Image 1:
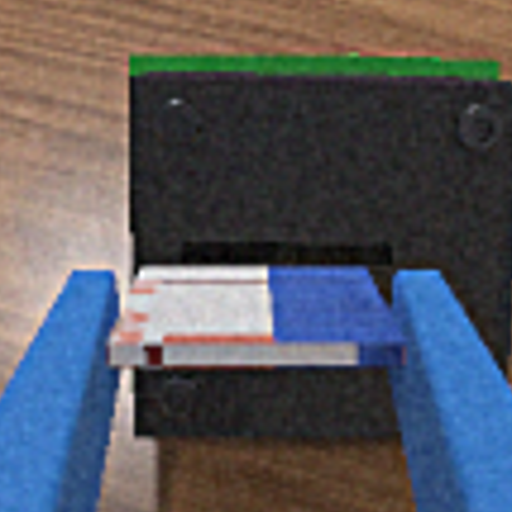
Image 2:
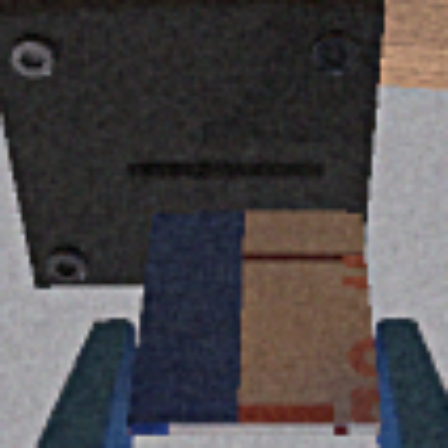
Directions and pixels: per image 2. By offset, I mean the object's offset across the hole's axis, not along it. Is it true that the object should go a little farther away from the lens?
Yes
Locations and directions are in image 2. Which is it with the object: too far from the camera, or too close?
Too close to the camera, 0.9 mm.
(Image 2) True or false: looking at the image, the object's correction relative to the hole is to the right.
False
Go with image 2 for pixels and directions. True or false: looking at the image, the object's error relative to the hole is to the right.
True
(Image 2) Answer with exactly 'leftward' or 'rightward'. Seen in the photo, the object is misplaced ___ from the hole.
rightward
